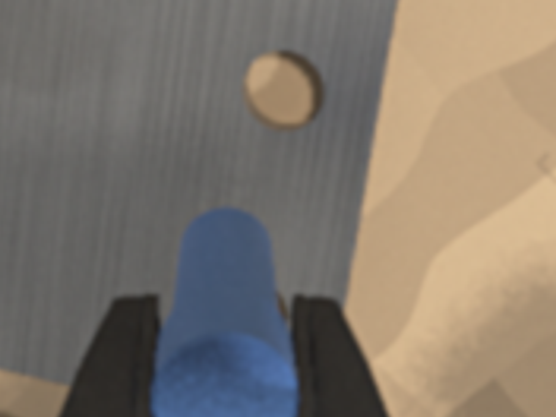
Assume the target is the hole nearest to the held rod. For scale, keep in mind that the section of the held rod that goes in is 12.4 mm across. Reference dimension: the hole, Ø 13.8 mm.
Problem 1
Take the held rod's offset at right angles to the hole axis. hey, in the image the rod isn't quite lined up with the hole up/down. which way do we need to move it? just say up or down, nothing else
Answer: up

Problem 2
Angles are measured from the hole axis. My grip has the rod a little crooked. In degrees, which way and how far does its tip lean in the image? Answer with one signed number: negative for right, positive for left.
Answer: 12°

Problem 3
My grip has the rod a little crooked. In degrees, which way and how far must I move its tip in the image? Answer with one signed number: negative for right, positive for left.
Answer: -12°

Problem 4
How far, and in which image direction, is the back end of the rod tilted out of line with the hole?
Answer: 12° to the right

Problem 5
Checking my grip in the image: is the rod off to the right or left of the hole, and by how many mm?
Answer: Left, 0.9 mm

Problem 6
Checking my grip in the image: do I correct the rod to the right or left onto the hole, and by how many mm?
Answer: Right, 0.9 mm
